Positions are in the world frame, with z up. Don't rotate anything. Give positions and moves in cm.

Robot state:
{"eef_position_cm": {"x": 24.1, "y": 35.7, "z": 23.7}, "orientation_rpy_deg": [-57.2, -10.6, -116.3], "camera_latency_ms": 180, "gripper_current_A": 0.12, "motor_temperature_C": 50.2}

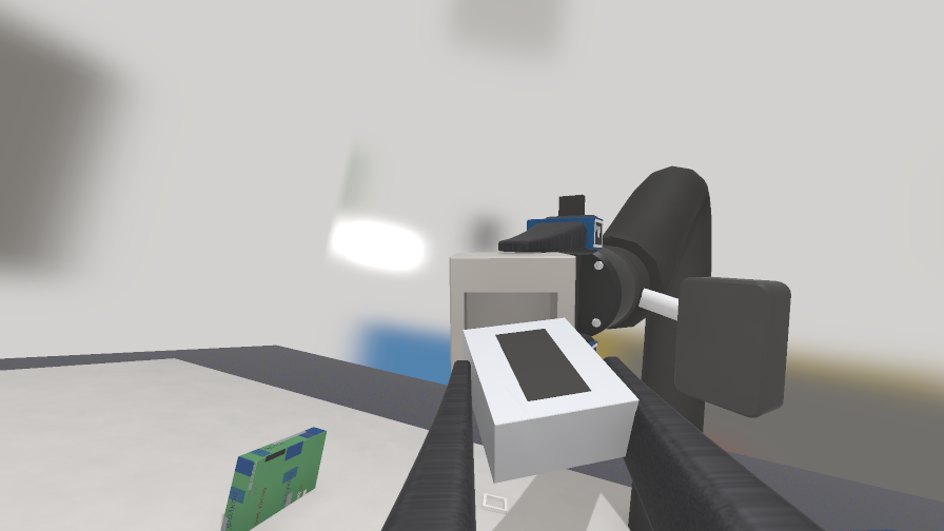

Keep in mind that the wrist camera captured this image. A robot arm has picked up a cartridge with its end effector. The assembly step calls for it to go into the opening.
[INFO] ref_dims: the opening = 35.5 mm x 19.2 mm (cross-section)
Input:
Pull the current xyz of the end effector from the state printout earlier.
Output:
{"x": 24.1, "y": 35.7, "z": 23.7}
